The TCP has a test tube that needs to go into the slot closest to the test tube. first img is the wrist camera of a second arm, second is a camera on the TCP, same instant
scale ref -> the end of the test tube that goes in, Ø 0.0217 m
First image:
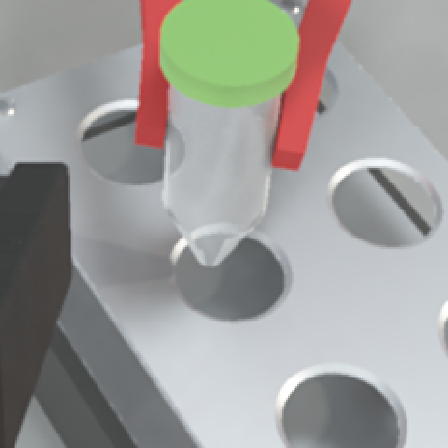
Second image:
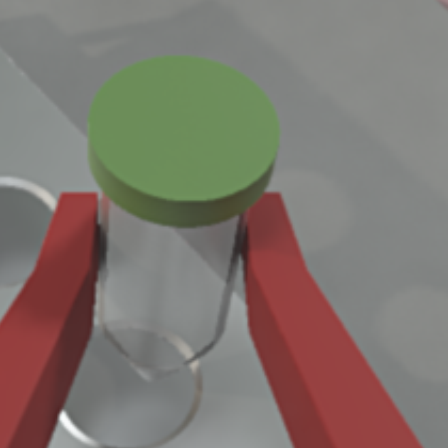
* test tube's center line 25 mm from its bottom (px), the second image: x=164, y=291
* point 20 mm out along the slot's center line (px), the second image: x=126, y=324
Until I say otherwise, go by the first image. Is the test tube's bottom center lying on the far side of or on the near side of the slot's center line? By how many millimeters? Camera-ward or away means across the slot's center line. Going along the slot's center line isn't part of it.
0.5 mm to the near side
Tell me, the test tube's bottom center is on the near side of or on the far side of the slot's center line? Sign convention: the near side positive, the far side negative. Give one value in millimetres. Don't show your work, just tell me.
0.5
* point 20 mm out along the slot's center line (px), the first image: x=240, y=213
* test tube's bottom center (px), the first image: x=209, y=256
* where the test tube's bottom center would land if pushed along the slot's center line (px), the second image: x=154, y=381
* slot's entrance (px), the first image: x=230, y=271
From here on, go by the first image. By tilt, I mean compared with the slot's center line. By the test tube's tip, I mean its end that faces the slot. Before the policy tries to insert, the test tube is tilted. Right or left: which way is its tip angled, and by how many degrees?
Right, 2 degrees
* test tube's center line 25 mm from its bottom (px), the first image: x=216, y=180
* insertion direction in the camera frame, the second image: [-0.03, 0.61, 0.80]
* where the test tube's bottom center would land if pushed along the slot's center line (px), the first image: x=207, y=270
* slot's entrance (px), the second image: x=126, y=383
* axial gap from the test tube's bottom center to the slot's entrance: 4.7 mm
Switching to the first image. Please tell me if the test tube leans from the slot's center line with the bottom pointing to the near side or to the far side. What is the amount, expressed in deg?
0°
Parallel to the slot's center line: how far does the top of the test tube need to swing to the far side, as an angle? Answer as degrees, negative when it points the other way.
0
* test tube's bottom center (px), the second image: x=155, y=368
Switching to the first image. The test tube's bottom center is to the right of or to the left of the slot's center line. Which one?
left
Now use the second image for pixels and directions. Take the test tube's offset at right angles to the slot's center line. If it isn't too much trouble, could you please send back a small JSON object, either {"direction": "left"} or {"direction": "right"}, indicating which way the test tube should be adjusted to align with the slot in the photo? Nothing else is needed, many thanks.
{"direction": "left"}
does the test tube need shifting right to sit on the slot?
no
